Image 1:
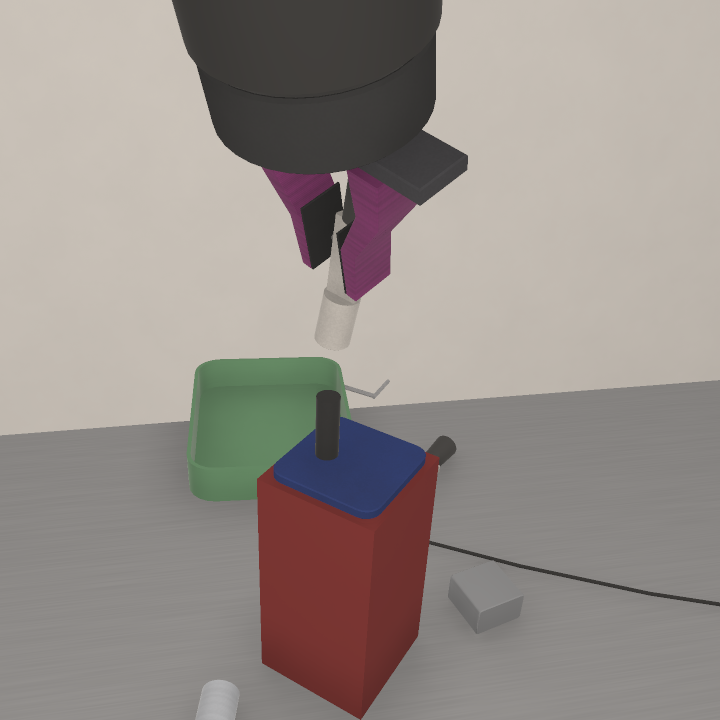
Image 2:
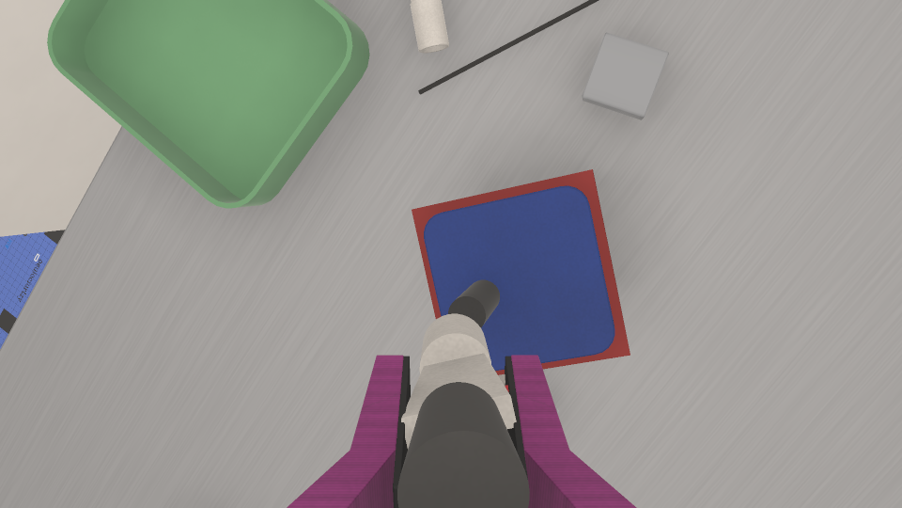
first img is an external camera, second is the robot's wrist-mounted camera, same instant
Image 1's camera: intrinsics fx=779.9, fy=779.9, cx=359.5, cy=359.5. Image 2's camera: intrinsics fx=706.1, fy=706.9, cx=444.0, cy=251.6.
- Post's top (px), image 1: (328, 396)
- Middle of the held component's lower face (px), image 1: (332, 339)
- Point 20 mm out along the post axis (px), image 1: (329, 355)
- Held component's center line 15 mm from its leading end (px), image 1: (339, 309)
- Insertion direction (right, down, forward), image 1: [-0.04, 0.86, 0.50]
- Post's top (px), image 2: (466, 315)
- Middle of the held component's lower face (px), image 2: (454, 344)
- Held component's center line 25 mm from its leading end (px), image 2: (456, 373)
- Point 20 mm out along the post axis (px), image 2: (452, 331)
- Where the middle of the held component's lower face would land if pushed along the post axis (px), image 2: (474, 319)
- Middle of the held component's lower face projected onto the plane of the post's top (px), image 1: (330, 399)
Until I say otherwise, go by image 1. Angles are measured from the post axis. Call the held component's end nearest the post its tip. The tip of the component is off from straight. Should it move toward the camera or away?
toward
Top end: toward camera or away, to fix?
away
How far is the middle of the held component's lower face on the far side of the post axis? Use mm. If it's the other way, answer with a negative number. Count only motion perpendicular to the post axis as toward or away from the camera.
-2
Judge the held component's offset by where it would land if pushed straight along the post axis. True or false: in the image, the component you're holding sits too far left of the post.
False
